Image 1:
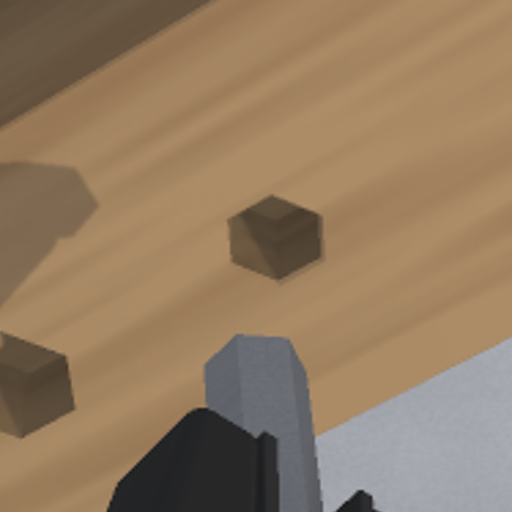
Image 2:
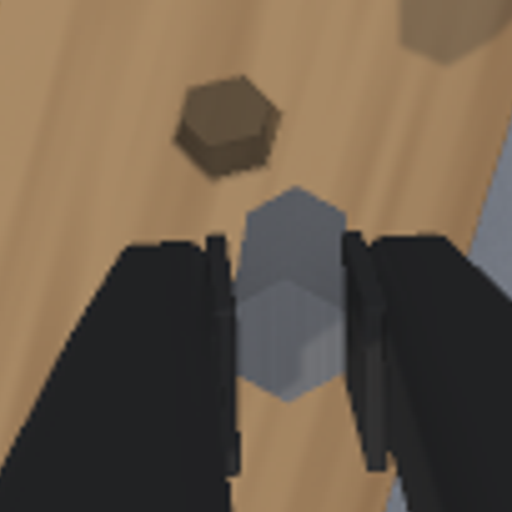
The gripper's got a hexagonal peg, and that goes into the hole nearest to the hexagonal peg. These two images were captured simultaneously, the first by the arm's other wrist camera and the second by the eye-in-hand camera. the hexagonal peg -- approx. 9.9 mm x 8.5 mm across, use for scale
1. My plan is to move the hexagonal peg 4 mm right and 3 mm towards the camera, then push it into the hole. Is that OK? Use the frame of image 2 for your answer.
Not yet. That move goes the wrong way. Swing the hexagonal peg's back end 5.7 degrees right and 2.9 degrees away from the camera, pivoting on its leading end. Roll it 17.4 degrees clockwise, as seen from its back end. Move the hexagonal peg 4 mm left and 3 mm towards the camera. Then slide it straight in.
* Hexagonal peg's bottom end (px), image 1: (255, 369)
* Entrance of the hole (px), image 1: (274, 241)
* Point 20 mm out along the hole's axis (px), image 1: (276, 357)
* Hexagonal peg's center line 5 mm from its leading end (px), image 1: (258, 406)
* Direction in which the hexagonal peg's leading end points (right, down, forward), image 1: [-0.09, -0.70, 0.71]
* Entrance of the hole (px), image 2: (228, 128)
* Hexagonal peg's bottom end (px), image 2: (296, 240)
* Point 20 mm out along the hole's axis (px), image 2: (238, 188)
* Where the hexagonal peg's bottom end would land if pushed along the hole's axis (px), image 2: (275, 150)
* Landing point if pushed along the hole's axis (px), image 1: (254, 203)

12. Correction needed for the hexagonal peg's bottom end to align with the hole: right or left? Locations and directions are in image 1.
Right
